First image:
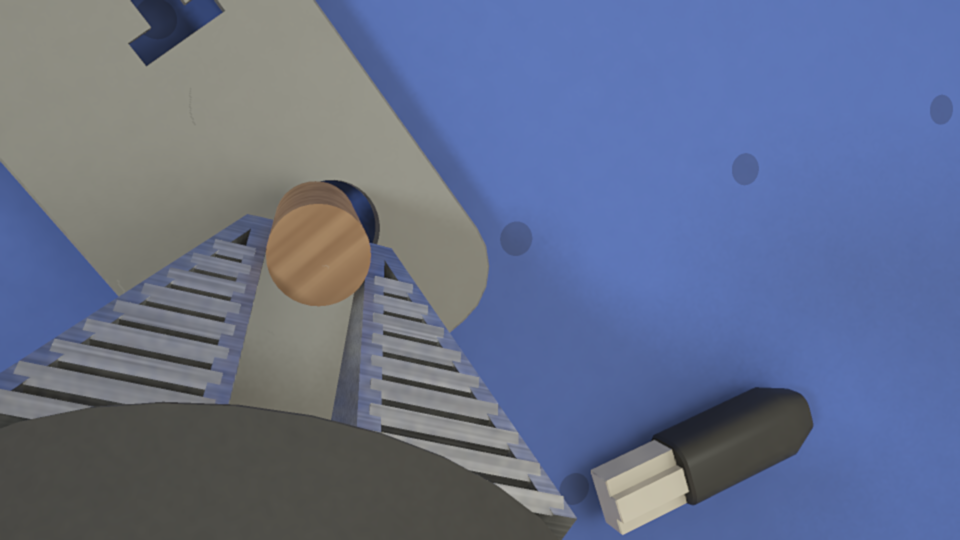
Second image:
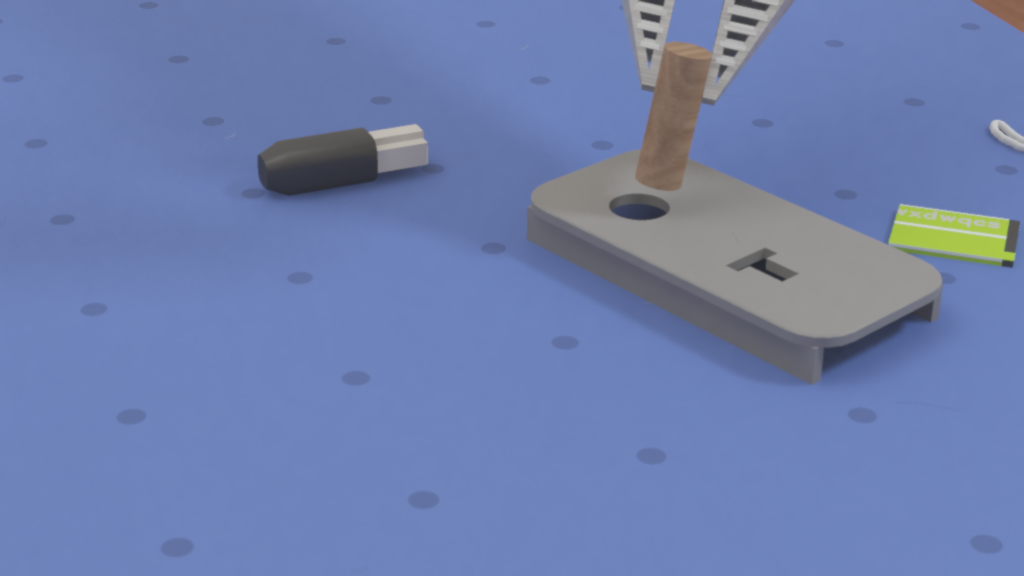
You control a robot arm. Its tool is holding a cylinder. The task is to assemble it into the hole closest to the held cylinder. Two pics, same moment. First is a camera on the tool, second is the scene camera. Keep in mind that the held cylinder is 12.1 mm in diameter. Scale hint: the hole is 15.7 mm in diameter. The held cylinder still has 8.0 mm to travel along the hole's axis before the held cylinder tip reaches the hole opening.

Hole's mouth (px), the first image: x=332, y=228
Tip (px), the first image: x=315, y=221
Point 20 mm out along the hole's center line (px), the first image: x=360, y=239
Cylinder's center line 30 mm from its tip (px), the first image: x=318, y=249
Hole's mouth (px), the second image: x=639, y=206
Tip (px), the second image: x=658, y=181
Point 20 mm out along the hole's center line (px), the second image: x=642, y=135
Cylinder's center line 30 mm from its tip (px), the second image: x=683, y=69
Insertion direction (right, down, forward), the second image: [-0.02, 0.88, 0.48]
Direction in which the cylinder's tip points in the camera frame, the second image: [-0.18, 0.89, 0.41]
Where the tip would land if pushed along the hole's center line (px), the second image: x=656, y=209
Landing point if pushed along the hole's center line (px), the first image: x=306, y=217
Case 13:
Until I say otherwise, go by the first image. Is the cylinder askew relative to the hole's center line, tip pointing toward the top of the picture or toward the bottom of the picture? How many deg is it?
Up, 2 degrees
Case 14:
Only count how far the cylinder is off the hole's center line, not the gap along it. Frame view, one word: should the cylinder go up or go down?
down
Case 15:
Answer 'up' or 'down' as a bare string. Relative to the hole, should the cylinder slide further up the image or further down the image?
down
